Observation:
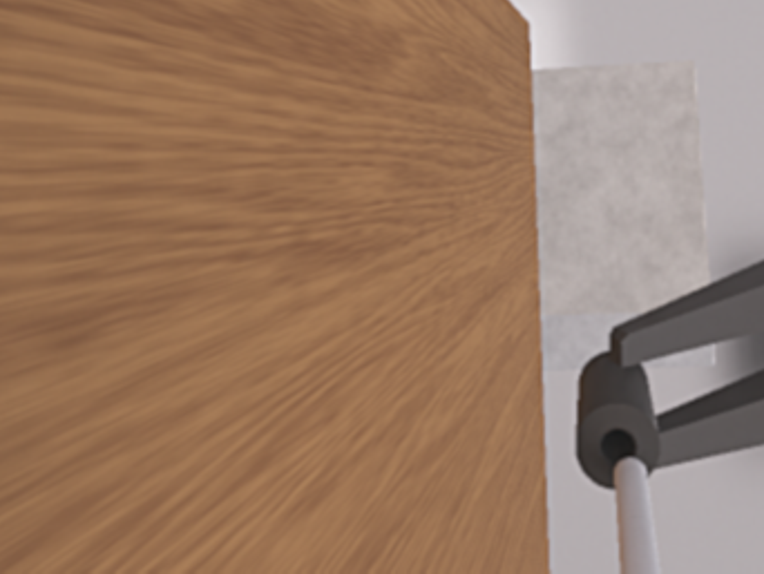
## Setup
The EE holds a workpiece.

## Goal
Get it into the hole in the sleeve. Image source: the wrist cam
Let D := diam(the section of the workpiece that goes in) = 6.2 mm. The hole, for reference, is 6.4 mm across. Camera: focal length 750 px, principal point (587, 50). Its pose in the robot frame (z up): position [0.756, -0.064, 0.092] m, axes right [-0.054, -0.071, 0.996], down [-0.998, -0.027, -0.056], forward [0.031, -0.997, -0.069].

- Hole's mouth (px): (617, 447)
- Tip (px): (630, 474)
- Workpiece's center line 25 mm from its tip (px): (638, 559)
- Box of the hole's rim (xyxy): [601, 430, 634, 463]
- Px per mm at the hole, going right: 5.2
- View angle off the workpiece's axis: 28 degrees
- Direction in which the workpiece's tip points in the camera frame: [0.00, 0.03, 1.00]
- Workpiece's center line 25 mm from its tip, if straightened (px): (638, 559)
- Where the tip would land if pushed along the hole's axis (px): (630, 471)
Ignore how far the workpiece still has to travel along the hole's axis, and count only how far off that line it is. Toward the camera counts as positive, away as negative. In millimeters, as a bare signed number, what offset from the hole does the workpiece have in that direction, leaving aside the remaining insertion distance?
-5
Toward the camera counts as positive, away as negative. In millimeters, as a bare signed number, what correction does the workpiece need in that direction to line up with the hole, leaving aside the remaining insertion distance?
5
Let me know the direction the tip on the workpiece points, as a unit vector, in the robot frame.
[0.00, -1.00, -0.07]
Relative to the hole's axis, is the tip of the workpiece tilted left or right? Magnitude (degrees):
0 degrees
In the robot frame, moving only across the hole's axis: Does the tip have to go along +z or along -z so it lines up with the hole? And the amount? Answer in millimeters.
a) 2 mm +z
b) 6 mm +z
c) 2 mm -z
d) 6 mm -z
c
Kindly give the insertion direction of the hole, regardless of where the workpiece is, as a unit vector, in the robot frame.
[0.00, -1.00, -0.07]
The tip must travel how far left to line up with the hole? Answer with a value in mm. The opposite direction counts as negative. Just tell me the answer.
2
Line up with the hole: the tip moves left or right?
Left
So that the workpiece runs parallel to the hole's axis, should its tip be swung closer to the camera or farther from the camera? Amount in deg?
0 degrees
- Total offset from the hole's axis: 5 mm
